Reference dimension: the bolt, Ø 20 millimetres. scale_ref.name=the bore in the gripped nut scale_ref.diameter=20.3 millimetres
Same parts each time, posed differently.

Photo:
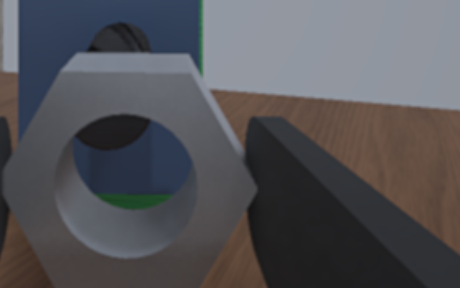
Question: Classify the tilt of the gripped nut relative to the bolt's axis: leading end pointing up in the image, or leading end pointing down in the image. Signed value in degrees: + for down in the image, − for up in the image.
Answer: 0
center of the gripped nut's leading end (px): (132, 149)

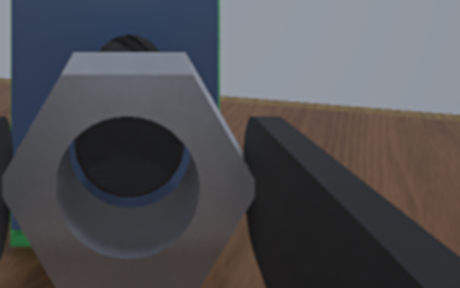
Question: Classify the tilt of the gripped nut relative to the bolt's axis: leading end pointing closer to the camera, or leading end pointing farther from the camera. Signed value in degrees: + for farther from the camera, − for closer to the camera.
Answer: -2
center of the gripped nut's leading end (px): (129, 147)

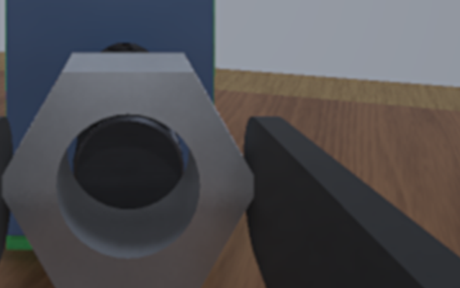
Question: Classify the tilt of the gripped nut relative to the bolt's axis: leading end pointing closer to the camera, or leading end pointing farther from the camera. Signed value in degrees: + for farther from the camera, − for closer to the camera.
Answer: 2
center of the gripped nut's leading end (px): (128, 148)

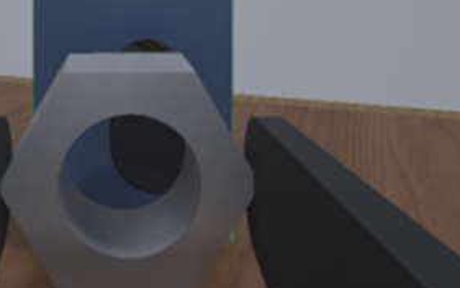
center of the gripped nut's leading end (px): (125, 149)

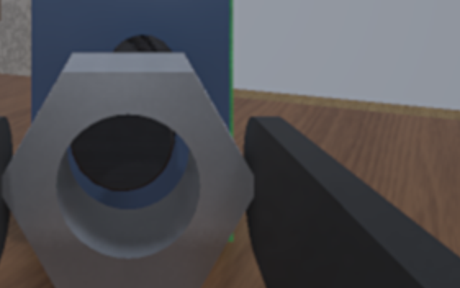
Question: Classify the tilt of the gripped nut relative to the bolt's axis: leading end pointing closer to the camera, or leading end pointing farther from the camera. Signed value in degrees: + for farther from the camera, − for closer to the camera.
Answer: 1
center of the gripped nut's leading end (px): (128, 148)

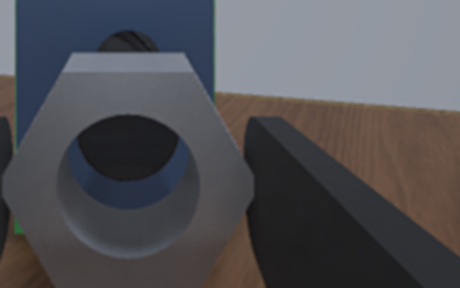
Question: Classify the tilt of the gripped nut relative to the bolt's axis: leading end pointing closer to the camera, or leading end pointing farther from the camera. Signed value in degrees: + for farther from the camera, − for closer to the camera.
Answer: 0
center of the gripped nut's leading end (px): (128, 148)

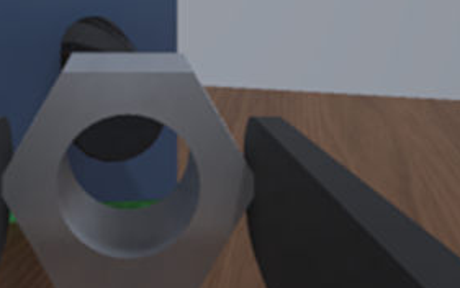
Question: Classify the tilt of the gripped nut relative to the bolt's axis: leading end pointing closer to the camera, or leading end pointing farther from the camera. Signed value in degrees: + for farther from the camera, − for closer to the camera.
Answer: 3
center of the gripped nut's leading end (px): (128, 148)

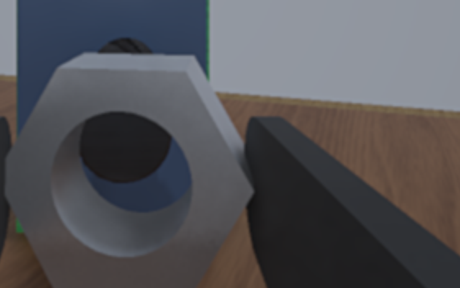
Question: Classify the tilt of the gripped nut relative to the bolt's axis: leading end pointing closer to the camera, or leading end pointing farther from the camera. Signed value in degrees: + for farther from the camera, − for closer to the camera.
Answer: 2
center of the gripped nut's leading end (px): (138, 150)
